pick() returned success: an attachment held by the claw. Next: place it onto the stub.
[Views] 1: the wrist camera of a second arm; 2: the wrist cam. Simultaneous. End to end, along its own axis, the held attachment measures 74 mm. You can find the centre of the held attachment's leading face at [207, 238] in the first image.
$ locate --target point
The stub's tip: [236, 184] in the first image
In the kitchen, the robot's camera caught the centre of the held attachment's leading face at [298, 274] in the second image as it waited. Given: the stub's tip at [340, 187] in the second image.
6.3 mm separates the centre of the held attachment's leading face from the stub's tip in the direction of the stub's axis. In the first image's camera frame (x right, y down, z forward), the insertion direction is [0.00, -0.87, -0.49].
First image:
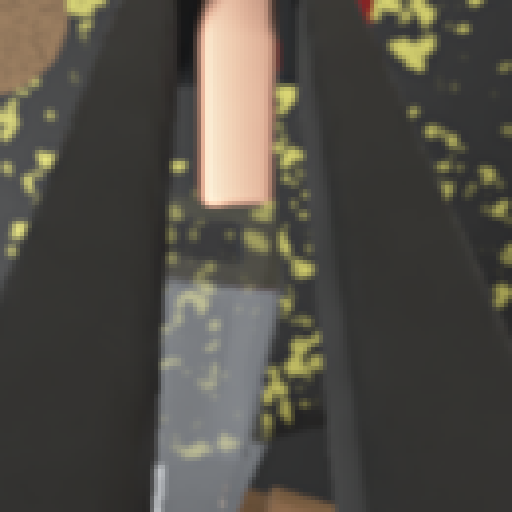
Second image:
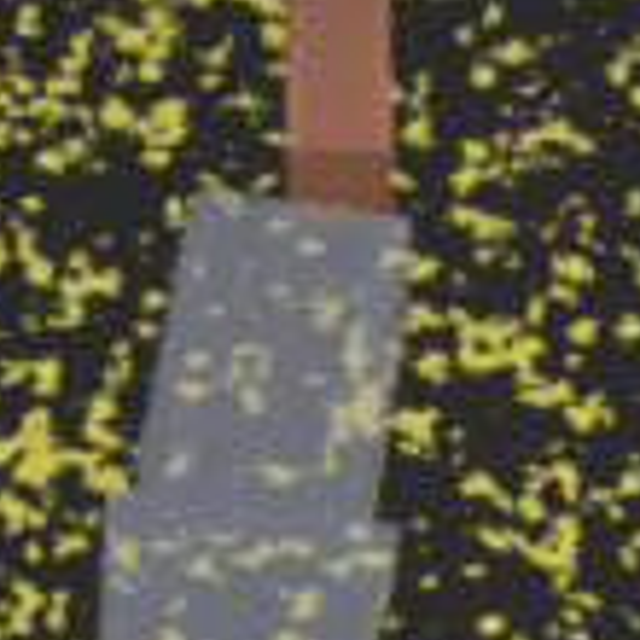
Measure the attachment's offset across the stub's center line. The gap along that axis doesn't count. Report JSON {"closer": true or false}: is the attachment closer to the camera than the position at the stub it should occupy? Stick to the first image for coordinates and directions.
{"closer": false}

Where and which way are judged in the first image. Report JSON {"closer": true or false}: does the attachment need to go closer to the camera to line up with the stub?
{"closer": true}

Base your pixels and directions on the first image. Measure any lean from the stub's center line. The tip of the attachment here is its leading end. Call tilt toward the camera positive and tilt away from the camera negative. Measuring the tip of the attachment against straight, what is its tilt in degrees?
+2°

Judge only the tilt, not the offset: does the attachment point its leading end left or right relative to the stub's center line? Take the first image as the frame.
right

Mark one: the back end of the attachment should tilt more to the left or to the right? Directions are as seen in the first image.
right
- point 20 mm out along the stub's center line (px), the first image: [236, 364]
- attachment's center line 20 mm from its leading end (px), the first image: [177, 406]
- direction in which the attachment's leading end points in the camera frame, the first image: [0.15, -0.85, -0.51]
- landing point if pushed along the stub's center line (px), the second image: [297, 196]
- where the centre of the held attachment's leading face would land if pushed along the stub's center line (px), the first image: [206, 179]

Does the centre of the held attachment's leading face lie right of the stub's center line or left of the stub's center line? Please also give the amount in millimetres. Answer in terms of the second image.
2.7 mm left
